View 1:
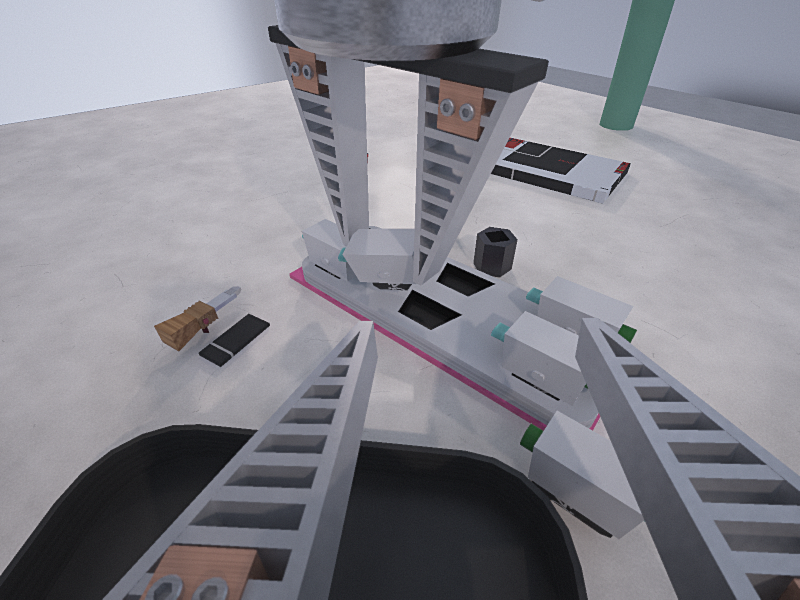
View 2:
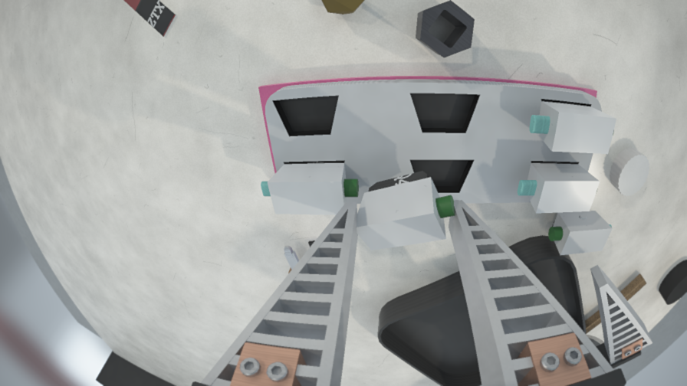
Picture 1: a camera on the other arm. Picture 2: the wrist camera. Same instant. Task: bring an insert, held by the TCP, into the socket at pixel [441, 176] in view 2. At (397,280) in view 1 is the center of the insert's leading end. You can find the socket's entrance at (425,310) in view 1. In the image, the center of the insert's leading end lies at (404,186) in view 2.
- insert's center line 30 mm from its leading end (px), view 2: (399,232)
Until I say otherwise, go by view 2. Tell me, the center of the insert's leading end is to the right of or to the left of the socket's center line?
left
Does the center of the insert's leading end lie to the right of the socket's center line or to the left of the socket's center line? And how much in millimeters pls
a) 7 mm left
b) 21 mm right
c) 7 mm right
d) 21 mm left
d
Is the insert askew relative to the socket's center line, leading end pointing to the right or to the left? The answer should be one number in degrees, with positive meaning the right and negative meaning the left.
8
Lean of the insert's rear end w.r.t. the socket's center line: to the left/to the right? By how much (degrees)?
left, 8°
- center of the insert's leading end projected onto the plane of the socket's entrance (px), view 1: (397,295)
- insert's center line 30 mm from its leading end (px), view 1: (382,242)
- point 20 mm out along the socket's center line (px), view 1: (426,283)
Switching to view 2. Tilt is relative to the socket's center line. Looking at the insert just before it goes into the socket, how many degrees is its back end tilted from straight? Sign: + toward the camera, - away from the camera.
-14°
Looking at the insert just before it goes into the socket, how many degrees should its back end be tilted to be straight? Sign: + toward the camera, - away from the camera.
+14°
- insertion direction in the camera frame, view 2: [0.12, -0.51, 0.85]
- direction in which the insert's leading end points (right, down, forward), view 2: [0.18, -0.72, 0.67]
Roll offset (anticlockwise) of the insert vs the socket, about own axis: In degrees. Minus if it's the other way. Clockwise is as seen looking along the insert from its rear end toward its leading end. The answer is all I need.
22
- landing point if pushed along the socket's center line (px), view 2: (403,176)
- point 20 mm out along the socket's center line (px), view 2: (446,195)
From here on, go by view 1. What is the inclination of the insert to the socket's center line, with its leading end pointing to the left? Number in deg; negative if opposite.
-14
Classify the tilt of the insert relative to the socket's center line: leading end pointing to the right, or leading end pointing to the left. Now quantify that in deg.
right, 14°
